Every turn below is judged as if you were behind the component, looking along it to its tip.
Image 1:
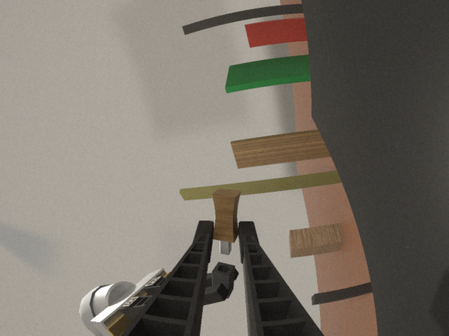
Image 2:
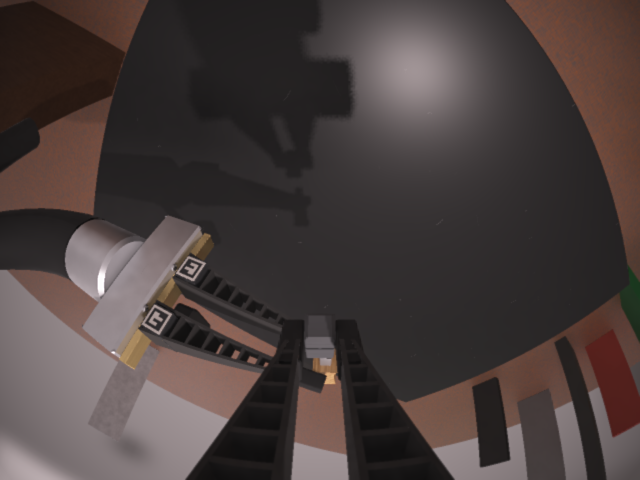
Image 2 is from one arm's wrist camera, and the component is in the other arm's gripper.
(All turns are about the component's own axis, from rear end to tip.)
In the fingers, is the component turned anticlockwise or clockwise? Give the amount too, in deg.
Clockwise, 17 deg
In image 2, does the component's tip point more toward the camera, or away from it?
Toward
